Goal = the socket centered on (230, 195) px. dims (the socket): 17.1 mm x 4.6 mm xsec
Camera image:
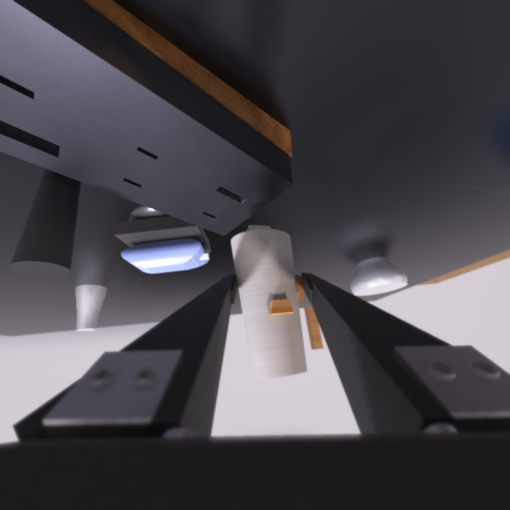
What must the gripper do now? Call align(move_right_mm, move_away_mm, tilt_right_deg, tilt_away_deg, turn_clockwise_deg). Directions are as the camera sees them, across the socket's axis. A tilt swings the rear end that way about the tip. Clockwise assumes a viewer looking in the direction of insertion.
align(-16.1, -12.1, -6, -5, 22)
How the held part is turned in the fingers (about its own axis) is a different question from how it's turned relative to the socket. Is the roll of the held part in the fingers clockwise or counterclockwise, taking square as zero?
Clockwise
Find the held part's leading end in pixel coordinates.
(259, 226)
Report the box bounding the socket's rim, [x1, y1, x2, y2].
[215, 186, 245, 203]
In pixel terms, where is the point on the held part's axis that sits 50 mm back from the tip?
(271, 313)
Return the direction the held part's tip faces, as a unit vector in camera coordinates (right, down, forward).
[-0.13, -0.93, 0.36]
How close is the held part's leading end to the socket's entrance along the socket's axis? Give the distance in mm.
12 mm
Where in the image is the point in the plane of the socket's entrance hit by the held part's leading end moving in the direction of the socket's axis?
(258, 209)
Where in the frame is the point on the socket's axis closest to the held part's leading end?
(230, 213)
